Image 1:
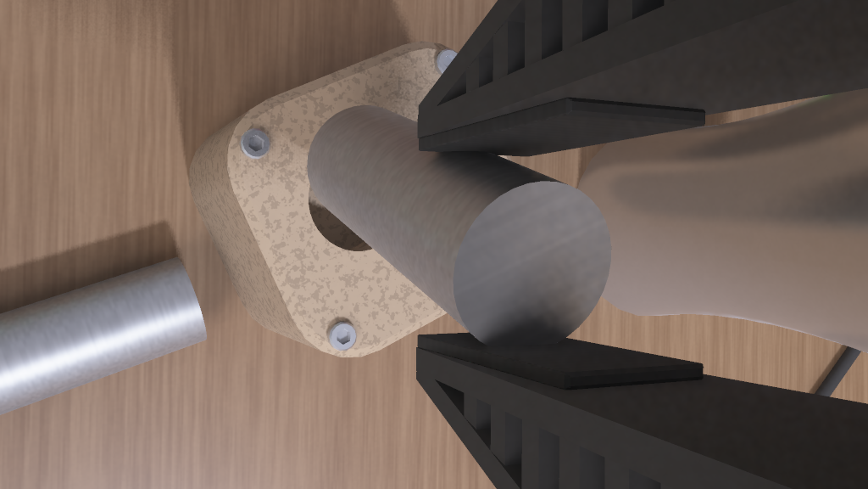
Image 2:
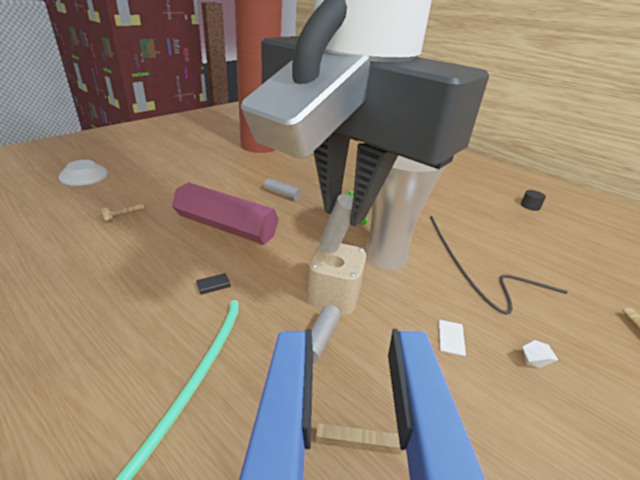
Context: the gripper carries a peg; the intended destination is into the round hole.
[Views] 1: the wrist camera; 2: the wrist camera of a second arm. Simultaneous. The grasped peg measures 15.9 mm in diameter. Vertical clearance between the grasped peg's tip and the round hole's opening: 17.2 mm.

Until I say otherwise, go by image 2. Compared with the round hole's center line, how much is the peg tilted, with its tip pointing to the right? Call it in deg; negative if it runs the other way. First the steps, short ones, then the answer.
Tip at (328, 245)
30 mm back along its center line: (340, 218)
If it were straight, that would be at (332, 212)
The difference has a component of 9.0 px to the right
At about 1.33 px/mm, that's 9.0 / 1.33 = 6.8 mm
Its tail end leans asin(6.8 / 30) = 13° that way, so its tip points to the left
Answer: -13
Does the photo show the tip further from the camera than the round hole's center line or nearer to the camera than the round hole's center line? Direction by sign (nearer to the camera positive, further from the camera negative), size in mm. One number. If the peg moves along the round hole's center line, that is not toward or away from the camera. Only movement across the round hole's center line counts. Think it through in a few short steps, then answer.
Image 2: tip at (328, 245), round hole at (334, 261)
Image 1: tip at (363, 163), round hole at (358, 199)
Let g be the gap along the axis, d the offset away from image 2's camera, and s the offset to the right in image 2
s ≈ -6.3 mm
In image 2 it looks 12.4 mm out along the axis: 0.79 g + 0.61 d + 0.01 s = 12.4
In image 1 it looks 1.4 mm out along the axis: 0.33 g + 0.84 d + 0.42 s = 1.4
Solving: g = 17.3 mm, d = -2.0 mm
Answer: 2.0
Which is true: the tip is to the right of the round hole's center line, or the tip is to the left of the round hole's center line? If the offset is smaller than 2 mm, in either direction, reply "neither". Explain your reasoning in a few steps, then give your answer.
Tip at (328, 245), round hole at (334, 261)
Gap along the axis ≈ 17.2 mm
Pushed straight in, it lands at (327, 262)
Its miss has a component of 7.6 px to the left
Scale that way ≈ 1.21 px/mm
Offset = 7.6 / 1.21 = 6.3 mm
Answer: left
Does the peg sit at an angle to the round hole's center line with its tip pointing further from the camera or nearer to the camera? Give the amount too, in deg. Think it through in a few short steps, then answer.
Tip at (328, 245)
30 mm back along its center line: (340, 218)
If it were straight, that would be at (332, 212)
The difference has a component of 3.3 px nearer to the camera
At about 0.68 px/mm, that's 3.3 / 0.68 = 4.9 mm
Its tail end leans asin(4.9 / 30) = 9° that way, so its tip points further from the camera
Answer: 9° further
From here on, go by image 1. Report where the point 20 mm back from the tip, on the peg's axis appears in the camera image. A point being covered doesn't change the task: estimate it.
(419, 197)
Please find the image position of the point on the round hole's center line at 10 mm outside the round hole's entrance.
(380, 196)
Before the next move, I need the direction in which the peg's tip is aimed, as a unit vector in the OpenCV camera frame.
[-0.39, -0.28, 0.88]
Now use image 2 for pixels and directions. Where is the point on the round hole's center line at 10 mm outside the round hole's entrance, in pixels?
(335, 251)
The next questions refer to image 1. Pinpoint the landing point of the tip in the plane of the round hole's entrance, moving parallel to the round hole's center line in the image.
(326, 172)
